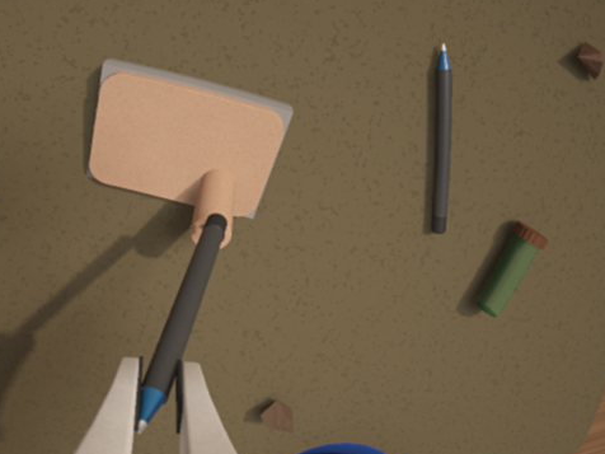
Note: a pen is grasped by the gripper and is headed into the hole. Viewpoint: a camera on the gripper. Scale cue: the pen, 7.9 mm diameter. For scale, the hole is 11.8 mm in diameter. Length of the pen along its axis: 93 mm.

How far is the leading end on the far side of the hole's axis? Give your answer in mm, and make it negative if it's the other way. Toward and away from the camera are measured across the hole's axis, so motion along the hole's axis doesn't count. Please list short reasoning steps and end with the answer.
Leading end at (217,220), hole at (210,234)
Gap along the axis ≈ 12.3 mm
Pushed straight in, it lands at (219,202)
Its miss has a component of 33.2 px nearer to the camera
Scale that way ≈ 2.08 px/mm
Offset = 33.2 / 2.08 = 16.0 mm
Answer: -16.0
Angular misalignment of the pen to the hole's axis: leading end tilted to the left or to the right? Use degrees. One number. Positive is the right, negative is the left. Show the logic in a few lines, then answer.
Leading end at (217,220)
50 mm back along its center line: (183,313)
If it were straight, that would be at (204,318)
The difference has a component of 21.5 px to the left
At about 3.39 px/mm, that's 21.5 / 3.39 = 6.3 mm
Its back end leans asin(6.3 / 50) = 7° that way, so its leading end points to the right
Answer: 7
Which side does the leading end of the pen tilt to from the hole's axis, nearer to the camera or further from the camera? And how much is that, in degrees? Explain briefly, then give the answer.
Leading end at (217,220)
50 mm back along its center line: (183,313)
If it were straight, that would be at (204,318)
The difference has a component of 0.2 px nearer to the camera
At about 2.37 px/mm, that's 0.2 / 2.37 = 0.1 mm
Its back end leans asin(0.1 / 50) = 0° that way
Answer: 0°
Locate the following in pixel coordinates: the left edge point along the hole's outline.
(196,232)
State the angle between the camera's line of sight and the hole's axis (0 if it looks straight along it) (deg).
37
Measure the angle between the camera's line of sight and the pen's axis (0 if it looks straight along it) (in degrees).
36
